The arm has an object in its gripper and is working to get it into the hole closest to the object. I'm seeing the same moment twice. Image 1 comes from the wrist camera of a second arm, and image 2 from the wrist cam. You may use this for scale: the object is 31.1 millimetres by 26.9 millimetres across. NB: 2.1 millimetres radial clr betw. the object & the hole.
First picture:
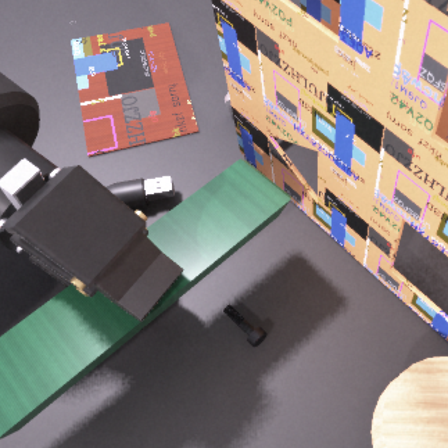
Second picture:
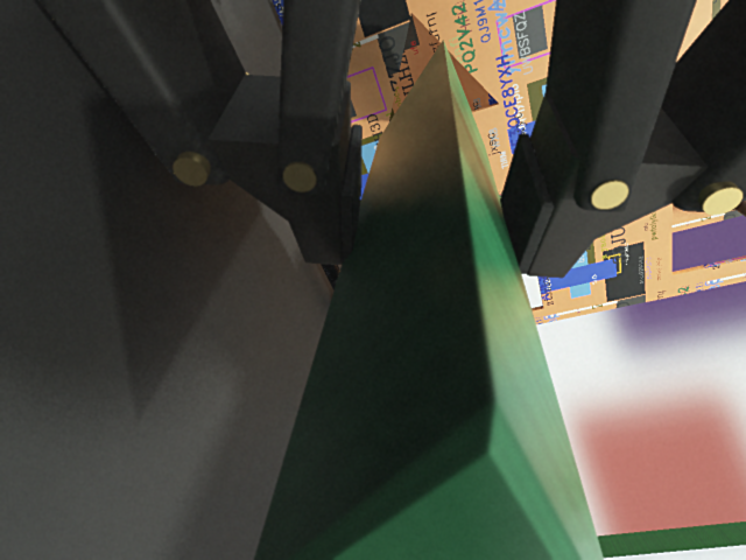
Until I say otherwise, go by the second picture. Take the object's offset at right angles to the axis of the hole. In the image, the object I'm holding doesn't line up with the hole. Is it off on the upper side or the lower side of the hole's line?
lower
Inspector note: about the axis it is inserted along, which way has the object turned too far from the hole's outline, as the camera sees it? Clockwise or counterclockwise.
clockwise
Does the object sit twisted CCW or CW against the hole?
It sits twisted 22° CW.
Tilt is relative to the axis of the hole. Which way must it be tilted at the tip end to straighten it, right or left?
left
